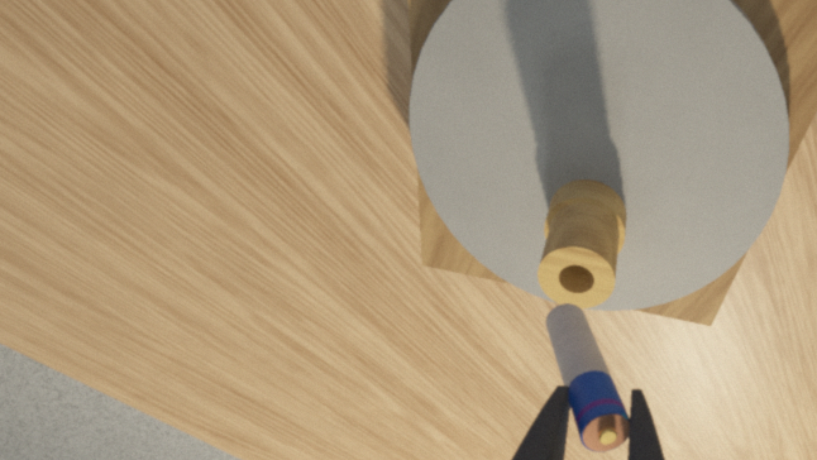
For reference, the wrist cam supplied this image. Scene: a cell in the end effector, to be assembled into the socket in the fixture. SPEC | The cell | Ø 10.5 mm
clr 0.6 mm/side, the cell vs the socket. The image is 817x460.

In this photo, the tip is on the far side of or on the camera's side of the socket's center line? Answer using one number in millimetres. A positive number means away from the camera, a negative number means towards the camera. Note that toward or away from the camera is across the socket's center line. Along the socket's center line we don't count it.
-14.3
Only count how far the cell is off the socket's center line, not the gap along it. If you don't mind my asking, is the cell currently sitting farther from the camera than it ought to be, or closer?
closer
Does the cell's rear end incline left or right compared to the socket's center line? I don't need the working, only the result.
right
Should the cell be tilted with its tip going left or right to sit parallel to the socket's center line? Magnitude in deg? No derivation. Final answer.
16° right
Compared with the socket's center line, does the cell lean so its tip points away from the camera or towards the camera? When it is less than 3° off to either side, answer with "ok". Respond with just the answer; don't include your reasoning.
away
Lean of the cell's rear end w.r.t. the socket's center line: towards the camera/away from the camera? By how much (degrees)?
15° towards
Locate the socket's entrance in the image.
(576, 279)
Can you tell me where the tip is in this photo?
(565, 320)
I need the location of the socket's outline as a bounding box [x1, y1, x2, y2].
[558, 265, 594, 293]
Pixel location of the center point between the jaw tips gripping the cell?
(600, 397)
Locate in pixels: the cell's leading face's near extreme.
(567, 303)
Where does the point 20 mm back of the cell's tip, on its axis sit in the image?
(581, 363)
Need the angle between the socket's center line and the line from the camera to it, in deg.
39
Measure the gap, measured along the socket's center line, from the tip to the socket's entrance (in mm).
35.3
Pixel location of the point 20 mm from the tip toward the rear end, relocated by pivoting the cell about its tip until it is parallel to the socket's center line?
(554, 378)
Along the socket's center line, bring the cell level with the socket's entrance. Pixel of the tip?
(579, 243)
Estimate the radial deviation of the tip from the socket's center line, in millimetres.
14.3
